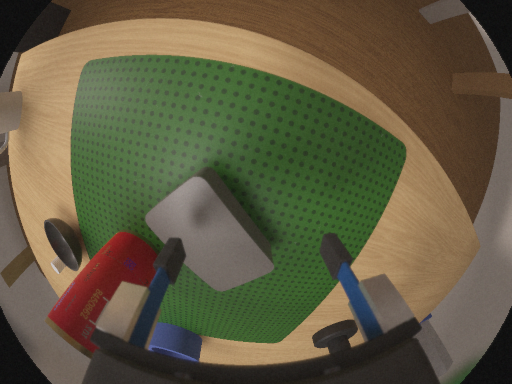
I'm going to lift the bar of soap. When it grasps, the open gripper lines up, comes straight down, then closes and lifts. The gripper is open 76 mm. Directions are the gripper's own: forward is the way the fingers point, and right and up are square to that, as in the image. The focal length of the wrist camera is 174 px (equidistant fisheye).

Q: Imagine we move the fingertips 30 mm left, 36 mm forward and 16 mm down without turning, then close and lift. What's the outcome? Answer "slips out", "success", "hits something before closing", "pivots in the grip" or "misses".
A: success

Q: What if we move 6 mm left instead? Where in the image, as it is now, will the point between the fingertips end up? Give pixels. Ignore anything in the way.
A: [241, 248]
